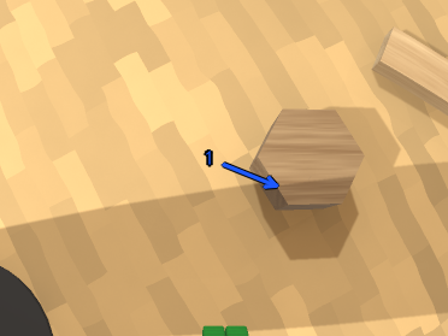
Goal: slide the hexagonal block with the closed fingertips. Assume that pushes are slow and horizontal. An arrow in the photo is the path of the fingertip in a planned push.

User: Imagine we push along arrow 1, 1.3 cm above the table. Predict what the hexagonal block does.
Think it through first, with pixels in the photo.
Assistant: The push goes from [224, 164] to [276, 185].
In the photo, it goes mostly right.
The center of mass is at [304, 162].
The push's line passes below the center of mass.
Pushing right, below the center of mass, turns it counterclockwise.
Answer: It slides, and turns counterclockwise by about 20° (seen from above).
